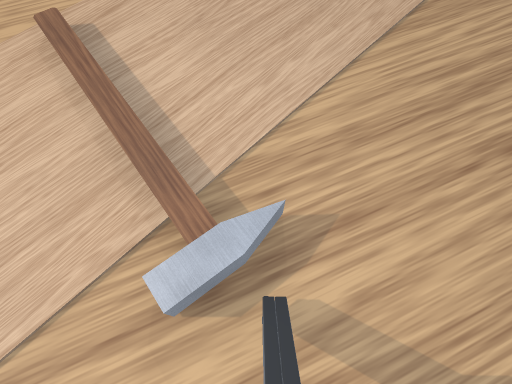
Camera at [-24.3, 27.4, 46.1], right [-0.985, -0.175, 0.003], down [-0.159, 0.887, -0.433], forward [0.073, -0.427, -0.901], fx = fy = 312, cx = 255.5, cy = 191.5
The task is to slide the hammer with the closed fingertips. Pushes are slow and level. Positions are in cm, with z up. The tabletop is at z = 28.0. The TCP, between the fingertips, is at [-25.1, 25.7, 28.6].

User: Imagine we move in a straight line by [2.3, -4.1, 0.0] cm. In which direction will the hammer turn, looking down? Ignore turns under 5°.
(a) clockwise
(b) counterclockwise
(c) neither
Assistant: b

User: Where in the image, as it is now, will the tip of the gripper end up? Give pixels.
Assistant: [246, 229]

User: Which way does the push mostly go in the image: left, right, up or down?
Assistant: up

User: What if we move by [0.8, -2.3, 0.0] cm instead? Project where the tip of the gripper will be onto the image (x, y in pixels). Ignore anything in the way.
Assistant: [265, 263]
